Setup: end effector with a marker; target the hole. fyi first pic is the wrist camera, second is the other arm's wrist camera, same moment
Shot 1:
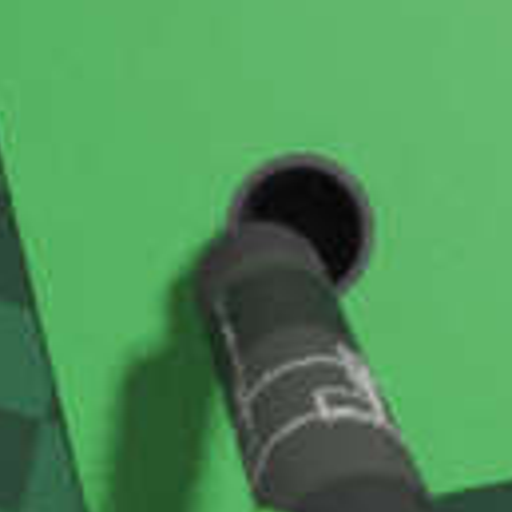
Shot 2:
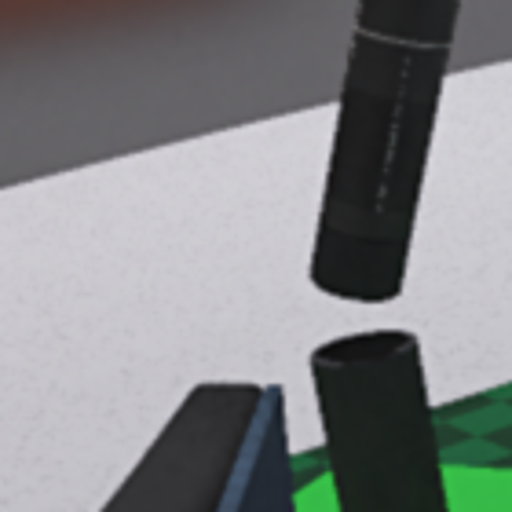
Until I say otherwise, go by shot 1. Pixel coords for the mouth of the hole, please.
(299, 233)

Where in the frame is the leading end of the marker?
(258, 285)

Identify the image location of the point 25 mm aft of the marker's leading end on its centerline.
(285, 357)

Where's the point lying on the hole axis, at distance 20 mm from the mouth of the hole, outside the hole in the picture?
(293, 235)

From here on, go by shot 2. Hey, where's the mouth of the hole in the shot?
(362, 346)

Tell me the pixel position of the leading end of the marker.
(354, 287)

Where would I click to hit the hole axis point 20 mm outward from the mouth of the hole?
(344, 244)

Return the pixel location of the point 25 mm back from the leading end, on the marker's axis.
(378, 156)

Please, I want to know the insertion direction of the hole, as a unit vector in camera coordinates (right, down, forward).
[0.14, 0.96, 0.26]

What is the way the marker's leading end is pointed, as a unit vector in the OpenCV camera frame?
[-0.21, 0.93, 0.29]

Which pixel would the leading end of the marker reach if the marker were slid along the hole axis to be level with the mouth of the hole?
(366, 357)

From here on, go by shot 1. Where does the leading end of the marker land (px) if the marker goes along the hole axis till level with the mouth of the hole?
(264, 280)

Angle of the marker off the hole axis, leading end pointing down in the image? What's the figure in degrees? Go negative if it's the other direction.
-17

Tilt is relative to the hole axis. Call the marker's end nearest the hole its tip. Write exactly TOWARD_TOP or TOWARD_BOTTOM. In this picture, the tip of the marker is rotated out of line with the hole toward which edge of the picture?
TOWARD_TOP

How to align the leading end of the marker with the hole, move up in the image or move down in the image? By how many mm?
6.4 mm up

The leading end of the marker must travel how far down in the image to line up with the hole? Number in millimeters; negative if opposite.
-6.4

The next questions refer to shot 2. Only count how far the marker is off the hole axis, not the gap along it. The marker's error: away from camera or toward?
Toward the camera.

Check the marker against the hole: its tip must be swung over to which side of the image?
Right

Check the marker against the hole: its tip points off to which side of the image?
Left
